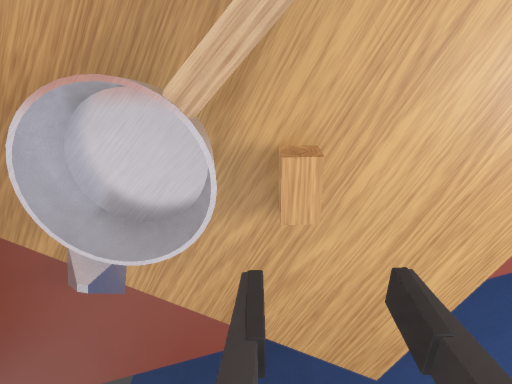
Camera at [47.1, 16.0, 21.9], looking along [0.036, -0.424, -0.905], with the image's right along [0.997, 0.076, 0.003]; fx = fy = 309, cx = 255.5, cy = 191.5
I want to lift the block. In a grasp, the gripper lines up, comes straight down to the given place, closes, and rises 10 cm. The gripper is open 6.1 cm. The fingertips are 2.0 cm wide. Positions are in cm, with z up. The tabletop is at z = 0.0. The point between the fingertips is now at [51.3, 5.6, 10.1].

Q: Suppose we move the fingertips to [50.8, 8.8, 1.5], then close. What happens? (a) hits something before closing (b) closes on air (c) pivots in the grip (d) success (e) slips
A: d

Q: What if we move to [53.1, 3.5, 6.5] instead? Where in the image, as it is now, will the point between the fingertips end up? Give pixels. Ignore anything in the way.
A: [336, 273]

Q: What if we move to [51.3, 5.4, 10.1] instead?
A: [324, 289]
